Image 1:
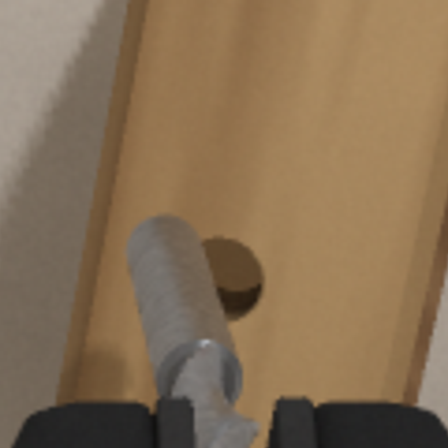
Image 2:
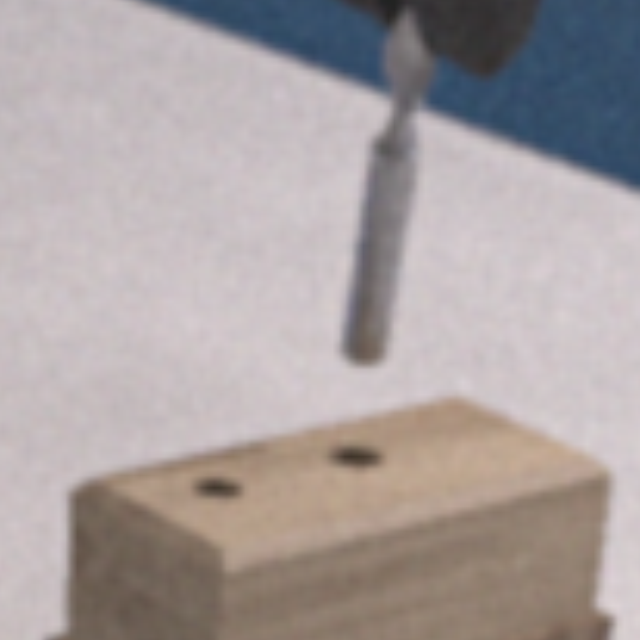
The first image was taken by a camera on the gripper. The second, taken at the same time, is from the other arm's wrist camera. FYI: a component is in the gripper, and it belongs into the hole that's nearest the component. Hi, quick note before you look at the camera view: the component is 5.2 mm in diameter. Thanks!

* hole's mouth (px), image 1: [219, 283]
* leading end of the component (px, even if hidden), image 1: [163, 248]
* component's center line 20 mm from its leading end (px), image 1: [190, 348]
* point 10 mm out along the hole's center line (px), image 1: [205, 307]
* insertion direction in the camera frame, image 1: [0.21, -0.26, 0.94]
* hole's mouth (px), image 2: [354, 456]
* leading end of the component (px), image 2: [362, 355]
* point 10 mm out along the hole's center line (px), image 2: [361, 367]
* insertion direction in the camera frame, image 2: [-0.09, 0.89, 0.44]
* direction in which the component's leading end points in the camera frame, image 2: [-0.16, 0.75, 0.65]
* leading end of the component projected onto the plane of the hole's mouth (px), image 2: [355, 440]
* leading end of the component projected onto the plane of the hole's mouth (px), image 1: [178, 228]
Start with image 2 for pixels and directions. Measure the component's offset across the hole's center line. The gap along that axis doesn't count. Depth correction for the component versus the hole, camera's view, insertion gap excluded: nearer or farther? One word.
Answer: nearer
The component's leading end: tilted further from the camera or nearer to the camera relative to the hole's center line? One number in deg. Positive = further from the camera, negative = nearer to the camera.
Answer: 14
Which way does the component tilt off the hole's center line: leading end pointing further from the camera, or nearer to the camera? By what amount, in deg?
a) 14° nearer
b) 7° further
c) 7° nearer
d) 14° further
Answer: d
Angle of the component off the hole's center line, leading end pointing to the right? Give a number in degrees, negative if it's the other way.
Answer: -4
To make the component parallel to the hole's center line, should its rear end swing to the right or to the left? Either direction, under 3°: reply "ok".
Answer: left
